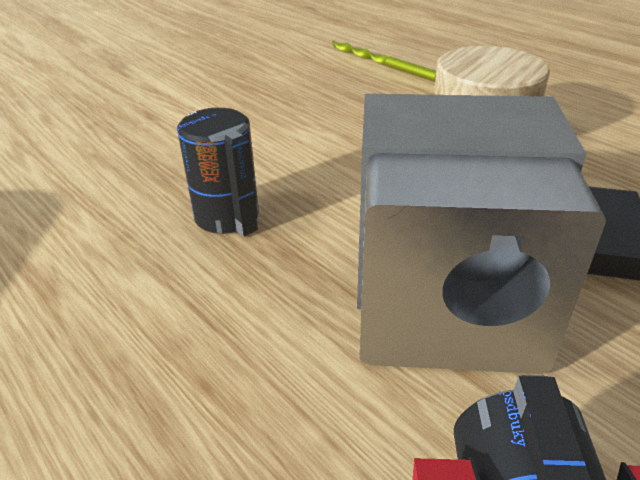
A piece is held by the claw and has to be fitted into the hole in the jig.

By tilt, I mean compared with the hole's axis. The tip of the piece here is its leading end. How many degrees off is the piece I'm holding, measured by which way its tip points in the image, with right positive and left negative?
-2°
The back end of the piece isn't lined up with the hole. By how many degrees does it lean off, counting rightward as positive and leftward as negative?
+2°
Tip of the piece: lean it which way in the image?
Right
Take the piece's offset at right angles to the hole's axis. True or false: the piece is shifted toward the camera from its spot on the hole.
False
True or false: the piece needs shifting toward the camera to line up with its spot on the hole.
True
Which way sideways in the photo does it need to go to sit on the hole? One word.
right
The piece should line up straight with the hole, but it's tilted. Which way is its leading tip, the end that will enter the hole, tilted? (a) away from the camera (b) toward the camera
b
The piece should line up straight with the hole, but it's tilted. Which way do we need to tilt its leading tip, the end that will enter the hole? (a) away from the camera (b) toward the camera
a
